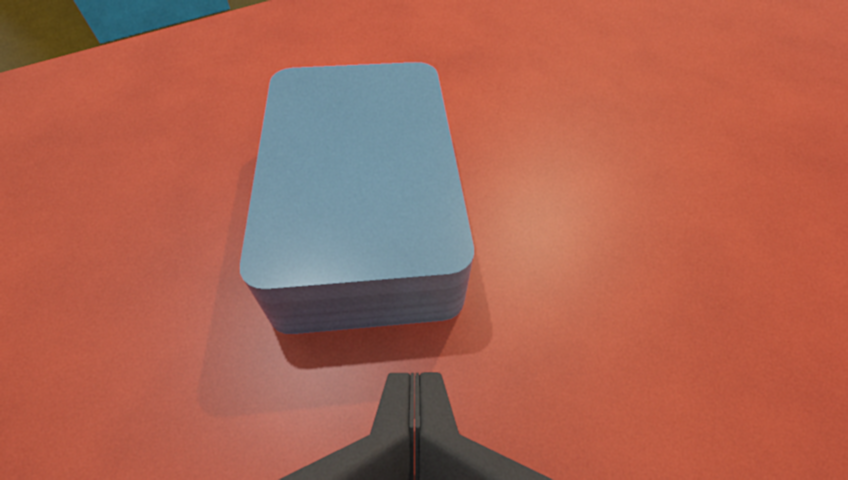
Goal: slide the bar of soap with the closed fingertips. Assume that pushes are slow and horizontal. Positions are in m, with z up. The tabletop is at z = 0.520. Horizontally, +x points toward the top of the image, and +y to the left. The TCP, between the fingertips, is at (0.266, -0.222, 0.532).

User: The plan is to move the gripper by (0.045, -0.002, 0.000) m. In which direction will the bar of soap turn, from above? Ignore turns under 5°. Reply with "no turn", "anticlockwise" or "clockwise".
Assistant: anticlockwise

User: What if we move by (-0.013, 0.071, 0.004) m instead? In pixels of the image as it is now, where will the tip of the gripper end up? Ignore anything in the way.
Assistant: (74, 479)
